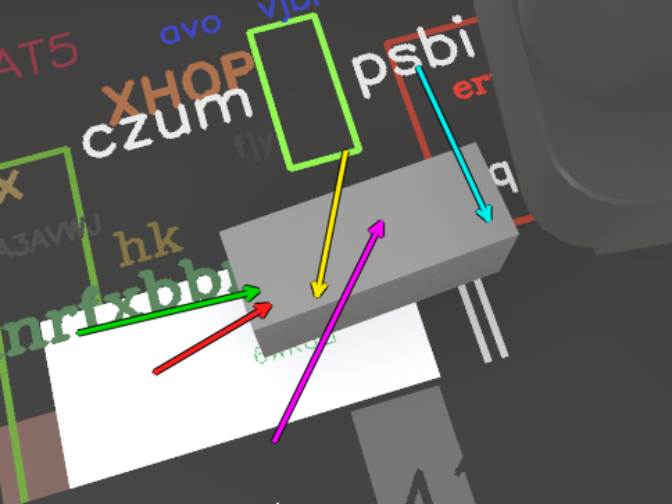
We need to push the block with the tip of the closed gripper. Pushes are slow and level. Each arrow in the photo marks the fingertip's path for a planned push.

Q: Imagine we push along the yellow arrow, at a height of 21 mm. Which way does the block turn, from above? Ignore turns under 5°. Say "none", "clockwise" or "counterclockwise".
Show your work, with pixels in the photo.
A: The push goes from [345, 152] to [317, 295].
In the photo, it goes mostly down.
The center of mass is at [367, 252].
The push's line passes left of the center of mass.
Pushing down, left of the center of mass, turns it counterclockwise.
Answer: counterclockwise
